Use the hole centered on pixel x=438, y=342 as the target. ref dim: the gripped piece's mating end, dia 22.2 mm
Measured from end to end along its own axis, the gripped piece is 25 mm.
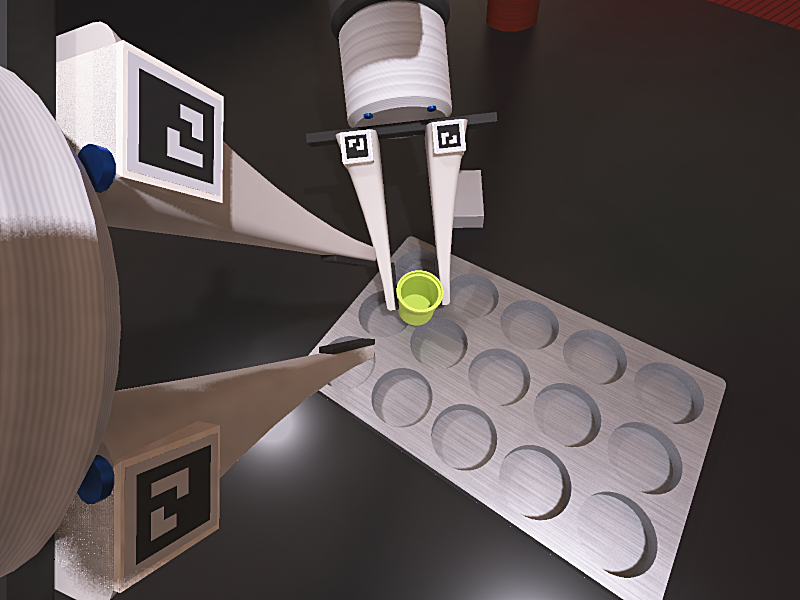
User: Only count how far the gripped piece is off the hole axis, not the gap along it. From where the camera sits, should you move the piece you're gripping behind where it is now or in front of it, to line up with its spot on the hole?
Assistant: In front
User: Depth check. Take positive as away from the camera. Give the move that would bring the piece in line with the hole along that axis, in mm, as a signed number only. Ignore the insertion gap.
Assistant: -23.1
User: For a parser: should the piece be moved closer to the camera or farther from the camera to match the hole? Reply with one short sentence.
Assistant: It should be moved closer to the camera.
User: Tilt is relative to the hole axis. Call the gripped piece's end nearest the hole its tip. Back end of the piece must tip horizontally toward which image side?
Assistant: Left
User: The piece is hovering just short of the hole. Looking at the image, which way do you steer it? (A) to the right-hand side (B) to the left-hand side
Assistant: A
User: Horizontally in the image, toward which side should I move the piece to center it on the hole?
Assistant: The right.
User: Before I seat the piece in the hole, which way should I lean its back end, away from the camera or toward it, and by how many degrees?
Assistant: Away from the camera, by 6 degrees.
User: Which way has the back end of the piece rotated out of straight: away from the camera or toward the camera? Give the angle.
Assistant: Toward the camera, 6°
